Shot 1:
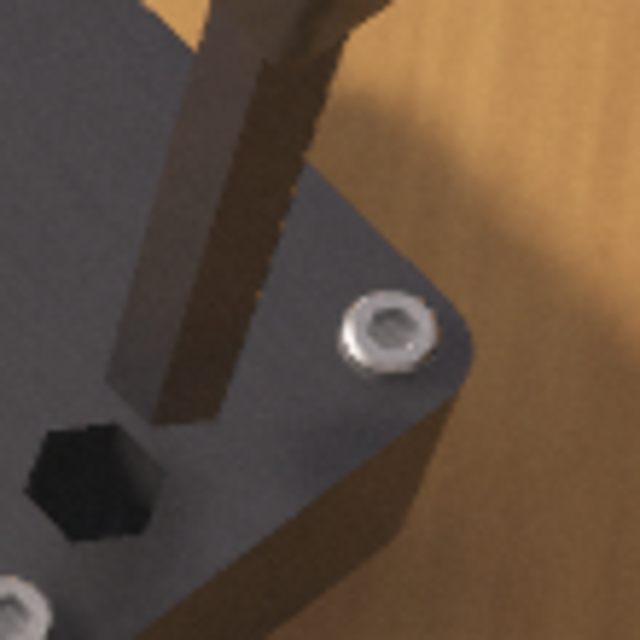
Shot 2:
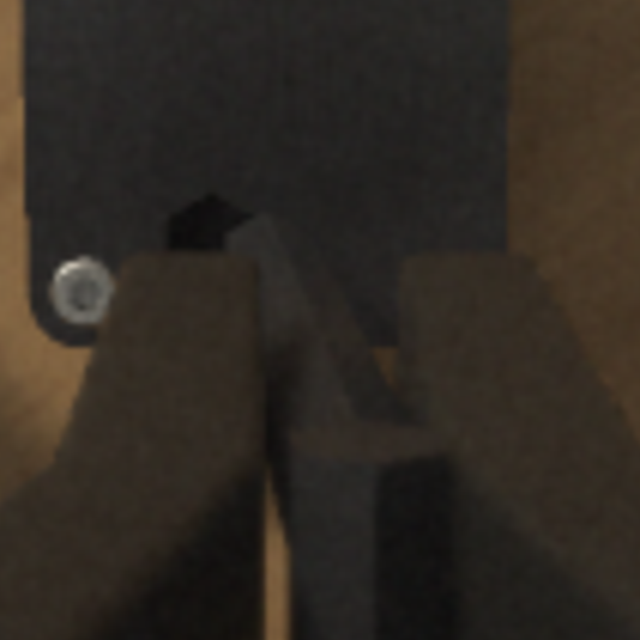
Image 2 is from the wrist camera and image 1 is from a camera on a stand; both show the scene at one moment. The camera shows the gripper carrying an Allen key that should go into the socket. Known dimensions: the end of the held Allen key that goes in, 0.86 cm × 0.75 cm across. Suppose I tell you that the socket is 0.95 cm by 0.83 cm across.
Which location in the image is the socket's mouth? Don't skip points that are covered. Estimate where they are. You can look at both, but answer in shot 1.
(95, 482)
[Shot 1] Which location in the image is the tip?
(169, 378)
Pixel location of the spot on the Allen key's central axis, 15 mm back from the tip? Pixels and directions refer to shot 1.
(212, 238)
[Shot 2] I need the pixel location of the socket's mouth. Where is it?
(211, 244)
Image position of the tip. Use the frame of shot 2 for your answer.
(267, 257)
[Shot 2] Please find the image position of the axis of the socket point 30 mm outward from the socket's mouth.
(206, 310)
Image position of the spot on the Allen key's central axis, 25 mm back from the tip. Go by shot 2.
(286, 310)
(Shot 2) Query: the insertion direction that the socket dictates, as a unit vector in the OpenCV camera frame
[0.00, -0.19, 0.98]
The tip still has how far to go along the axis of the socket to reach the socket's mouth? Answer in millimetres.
7.5 mm
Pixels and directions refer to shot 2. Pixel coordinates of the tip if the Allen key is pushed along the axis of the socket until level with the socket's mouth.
(266, 242)
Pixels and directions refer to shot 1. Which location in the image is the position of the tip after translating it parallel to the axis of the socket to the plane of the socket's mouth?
(152, 438)
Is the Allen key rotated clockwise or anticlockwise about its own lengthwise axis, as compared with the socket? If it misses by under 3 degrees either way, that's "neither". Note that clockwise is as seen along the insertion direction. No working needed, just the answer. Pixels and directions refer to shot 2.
neither
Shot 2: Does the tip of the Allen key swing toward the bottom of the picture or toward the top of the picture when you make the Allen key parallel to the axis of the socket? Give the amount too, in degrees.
1 degree up
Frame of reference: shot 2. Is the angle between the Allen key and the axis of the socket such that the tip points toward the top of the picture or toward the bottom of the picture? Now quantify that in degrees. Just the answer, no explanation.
1 degree down
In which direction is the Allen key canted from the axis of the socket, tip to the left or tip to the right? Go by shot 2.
left
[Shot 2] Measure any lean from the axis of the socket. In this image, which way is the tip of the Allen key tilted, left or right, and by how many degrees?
Left, 3 degrees
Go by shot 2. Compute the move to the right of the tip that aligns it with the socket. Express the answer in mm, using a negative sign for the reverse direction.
-5.0
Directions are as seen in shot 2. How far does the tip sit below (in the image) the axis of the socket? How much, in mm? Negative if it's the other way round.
-0.1
